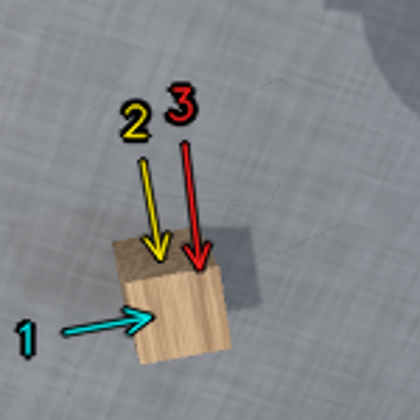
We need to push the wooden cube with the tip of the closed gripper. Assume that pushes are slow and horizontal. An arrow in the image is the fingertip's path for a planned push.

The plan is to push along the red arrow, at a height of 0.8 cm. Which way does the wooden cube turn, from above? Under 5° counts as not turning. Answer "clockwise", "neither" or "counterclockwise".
clockwise
